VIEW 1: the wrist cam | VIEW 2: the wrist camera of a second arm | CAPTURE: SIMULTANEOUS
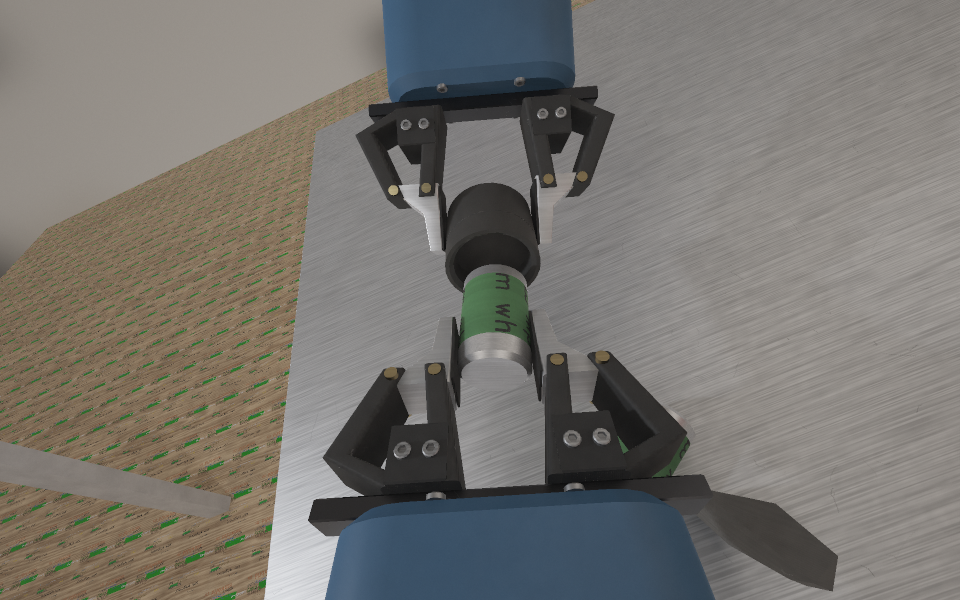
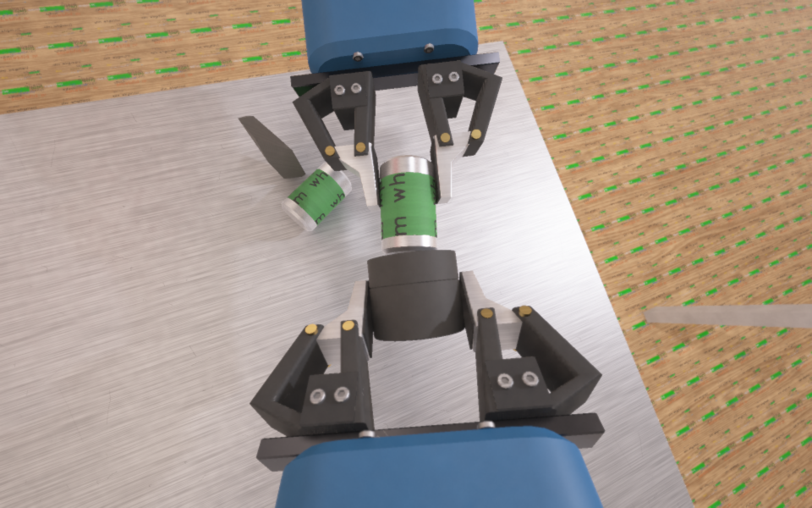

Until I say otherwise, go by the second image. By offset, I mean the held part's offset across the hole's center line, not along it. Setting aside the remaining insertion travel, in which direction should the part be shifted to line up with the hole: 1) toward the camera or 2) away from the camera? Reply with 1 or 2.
1
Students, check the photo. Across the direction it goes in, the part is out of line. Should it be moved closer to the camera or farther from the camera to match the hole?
Closer
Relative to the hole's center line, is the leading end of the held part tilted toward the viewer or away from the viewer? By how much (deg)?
0°
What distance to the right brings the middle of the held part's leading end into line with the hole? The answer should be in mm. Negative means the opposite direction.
0.5
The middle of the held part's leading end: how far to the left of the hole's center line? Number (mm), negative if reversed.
0.5
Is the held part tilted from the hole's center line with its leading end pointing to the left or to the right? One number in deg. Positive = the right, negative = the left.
-4
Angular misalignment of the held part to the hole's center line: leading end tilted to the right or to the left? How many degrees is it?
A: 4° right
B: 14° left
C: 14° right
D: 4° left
D
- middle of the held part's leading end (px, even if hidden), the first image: [495, 284]
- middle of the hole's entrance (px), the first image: [492, 267]
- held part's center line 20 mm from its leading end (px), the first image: [494, 318]
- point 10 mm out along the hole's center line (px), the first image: [494, 283]
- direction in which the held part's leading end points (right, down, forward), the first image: [0.04, -0.75, 0.66]
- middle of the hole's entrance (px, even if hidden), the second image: [411, 256]
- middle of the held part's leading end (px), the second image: [409, 253]
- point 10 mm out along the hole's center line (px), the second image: [409, 236]
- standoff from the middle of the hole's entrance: 2.5 mm
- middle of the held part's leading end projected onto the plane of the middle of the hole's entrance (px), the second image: [410, 258]
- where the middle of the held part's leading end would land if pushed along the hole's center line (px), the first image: [495, 280]
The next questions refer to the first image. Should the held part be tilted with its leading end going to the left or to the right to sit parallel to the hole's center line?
left
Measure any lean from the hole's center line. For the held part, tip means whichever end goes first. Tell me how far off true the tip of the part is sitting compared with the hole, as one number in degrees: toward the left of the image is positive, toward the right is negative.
-4°
